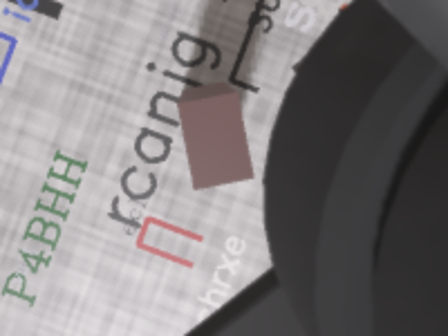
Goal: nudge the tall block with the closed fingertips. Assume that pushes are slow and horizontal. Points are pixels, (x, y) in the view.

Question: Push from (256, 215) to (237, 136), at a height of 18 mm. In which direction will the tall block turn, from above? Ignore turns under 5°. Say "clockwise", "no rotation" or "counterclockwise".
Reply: counterclockwise
